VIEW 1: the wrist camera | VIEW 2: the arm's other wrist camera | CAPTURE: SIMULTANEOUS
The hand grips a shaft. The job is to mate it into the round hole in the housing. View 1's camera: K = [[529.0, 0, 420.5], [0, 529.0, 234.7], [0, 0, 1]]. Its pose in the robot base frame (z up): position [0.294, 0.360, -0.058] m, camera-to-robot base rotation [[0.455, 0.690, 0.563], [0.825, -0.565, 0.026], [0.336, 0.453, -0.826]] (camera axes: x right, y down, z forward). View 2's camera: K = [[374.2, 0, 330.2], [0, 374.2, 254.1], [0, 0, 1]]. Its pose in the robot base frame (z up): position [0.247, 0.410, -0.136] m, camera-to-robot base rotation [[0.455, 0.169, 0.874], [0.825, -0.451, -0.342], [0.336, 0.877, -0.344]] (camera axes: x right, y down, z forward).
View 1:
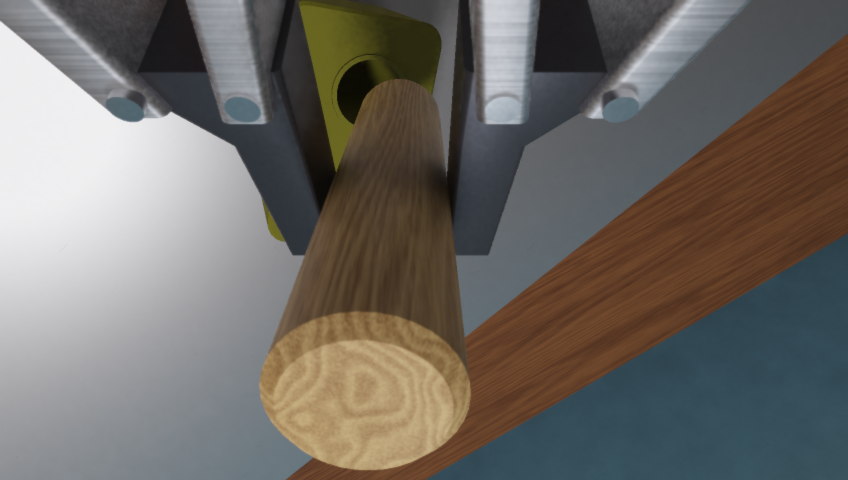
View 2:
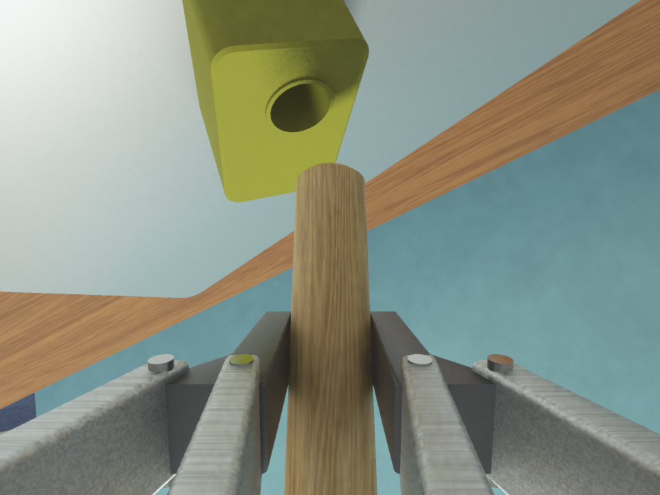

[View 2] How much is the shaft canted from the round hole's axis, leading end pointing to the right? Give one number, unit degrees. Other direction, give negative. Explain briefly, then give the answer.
Leading end at (330, 179)
50 mm back along its center line: (330, 325)
If it were straight, that would be at (387, 315)
The difference has a component of 55.6 px to the left
At about 3.39 px/mm, that's 55.6 / 3.39 = 16.4 mm
Its tail end leans asin(16.4 / 50) = 19° that way, so its leading end points to the right
Answer: 19
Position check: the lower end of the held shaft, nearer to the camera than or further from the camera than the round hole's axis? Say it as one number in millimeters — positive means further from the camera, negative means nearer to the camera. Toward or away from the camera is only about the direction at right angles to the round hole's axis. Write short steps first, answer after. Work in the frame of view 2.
View 2: leading end at (330, 179), round hole at (300, 109)
View 1: leading end at (399, 118), round hole at (370, 95)
Let g be the gap along the axis, d the offset away from view 2's camera, and s the offset to the right in view 2
s ≈ 0.2 mm
In view 2 it looks 24.2 mm out along the axis: 0.75 g + 0.66 d = 24.2
In view 1 it looks -0.7 mm across the axis (down is positive): 0.54 d - 0.84 s = -0.7
Solving: g = 33.1 mm, d = -1.0 mm
Answer: -1.0
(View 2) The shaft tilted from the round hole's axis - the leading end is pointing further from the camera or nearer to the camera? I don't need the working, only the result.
further
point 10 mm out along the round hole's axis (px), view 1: (378, 102)
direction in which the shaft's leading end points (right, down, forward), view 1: [0.00, -0.48, 0.88]
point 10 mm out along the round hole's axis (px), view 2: (309, 129)
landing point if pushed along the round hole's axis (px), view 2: (300, 107)
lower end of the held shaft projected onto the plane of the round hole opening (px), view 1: (370, 92)
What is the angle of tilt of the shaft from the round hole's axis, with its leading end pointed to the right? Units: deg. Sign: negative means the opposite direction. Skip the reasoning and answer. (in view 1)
20
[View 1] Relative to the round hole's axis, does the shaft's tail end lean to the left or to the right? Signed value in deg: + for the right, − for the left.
-20
